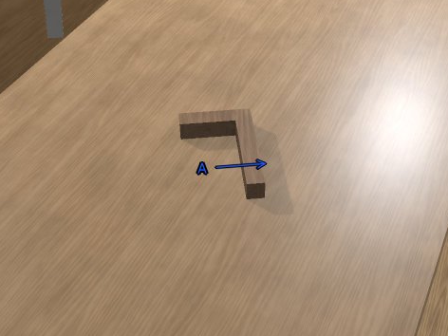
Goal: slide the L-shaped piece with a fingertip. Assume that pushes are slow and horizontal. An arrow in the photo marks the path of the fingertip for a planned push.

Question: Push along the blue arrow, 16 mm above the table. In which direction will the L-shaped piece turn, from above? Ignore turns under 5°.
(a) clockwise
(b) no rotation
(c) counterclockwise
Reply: c
